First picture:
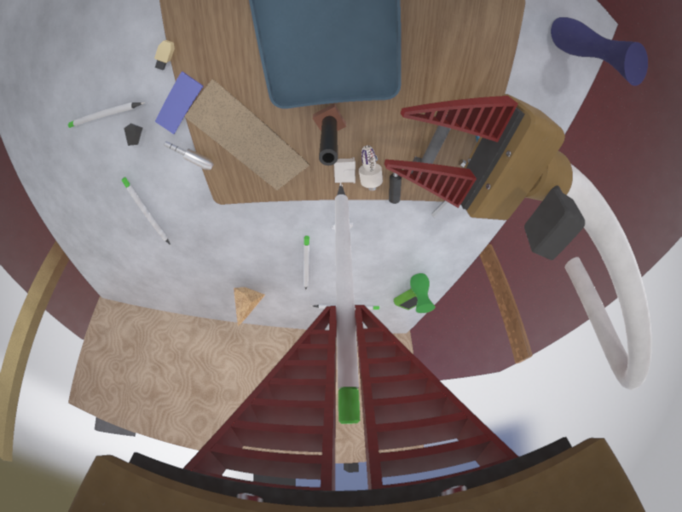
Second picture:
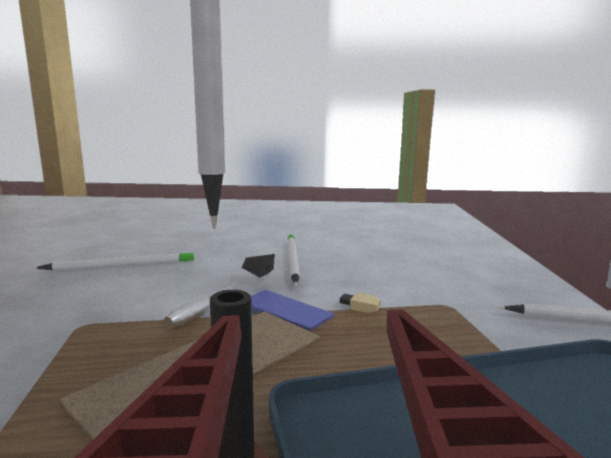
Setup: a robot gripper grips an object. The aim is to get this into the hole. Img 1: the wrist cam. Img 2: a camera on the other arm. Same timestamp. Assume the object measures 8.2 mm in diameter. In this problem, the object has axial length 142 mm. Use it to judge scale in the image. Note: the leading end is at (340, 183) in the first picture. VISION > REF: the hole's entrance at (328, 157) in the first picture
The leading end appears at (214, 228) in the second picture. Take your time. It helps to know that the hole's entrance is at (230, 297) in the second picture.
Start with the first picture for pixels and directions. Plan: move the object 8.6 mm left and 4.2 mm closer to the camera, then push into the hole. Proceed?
Yes. It's already straight, so go ahead.
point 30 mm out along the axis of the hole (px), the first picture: (327, 180)
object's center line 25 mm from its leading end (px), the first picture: (341, 207)
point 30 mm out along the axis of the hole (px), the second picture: (227, 213)
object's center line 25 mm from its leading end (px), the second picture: (211, 148)
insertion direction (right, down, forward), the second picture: [-0.01, 0.97, 0.26]
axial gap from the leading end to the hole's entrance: 27.3 mm
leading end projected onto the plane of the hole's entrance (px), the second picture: (217, 308)
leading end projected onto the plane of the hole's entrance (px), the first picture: (339, 162)

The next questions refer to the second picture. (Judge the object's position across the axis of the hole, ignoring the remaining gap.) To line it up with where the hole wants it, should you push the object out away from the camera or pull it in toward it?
Push out

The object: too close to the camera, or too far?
Too close
